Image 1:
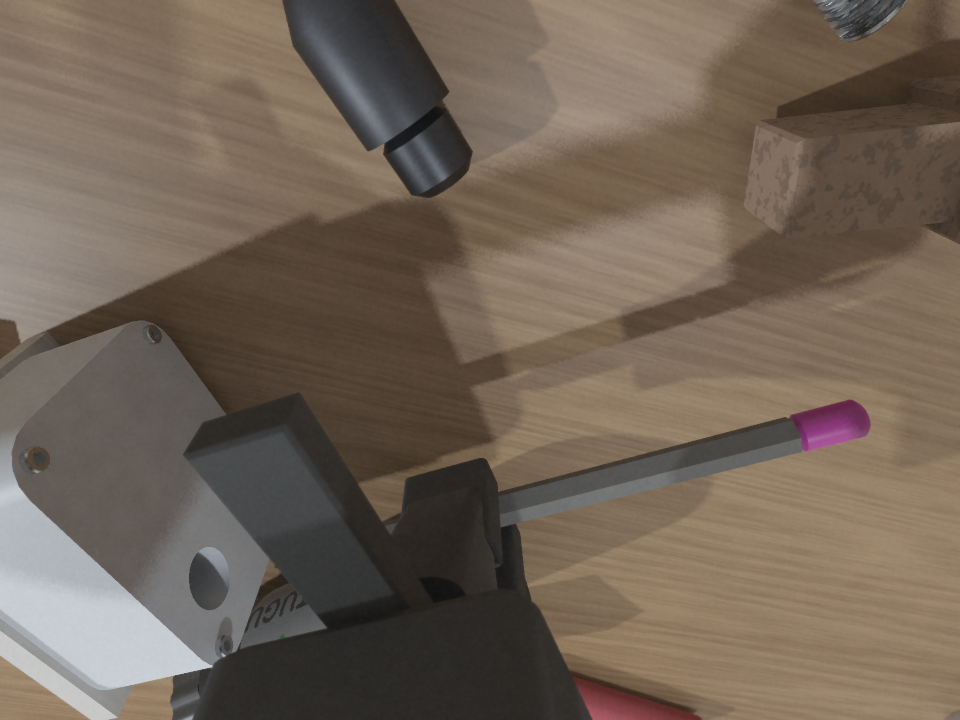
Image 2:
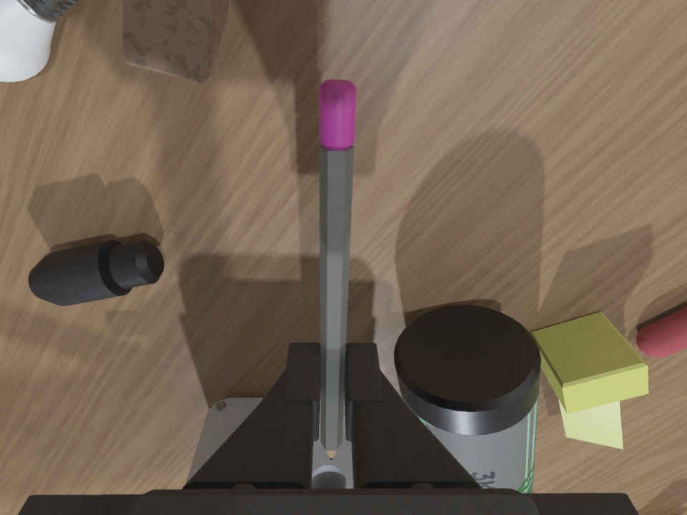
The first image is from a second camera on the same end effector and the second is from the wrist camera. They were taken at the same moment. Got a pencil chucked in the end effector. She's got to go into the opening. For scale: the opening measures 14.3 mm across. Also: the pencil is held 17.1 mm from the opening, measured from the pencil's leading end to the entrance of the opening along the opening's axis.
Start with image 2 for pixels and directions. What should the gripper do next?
It's lined up and straight, so slide it straight in.
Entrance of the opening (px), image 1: (210, 577)
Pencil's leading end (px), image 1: (275, 566)
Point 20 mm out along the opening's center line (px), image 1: (285, 559)
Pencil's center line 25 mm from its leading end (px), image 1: (373, 541)
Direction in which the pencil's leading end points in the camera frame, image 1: [-0.94, 0.29, 0.16]
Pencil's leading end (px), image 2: (331, 459)
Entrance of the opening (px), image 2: (328, 482)
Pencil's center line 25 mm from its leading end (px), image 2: (331, 415)
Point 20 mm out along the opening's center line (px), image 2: (328, 452)
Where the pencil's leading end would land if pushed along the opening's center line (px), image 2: (330, 484)
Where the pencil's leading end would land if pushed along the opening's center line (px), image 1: (211, 582)
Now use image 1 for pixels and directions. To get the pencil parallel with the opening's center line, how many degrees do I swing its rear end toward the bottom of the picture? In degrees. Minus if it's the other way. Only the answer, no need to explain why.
0
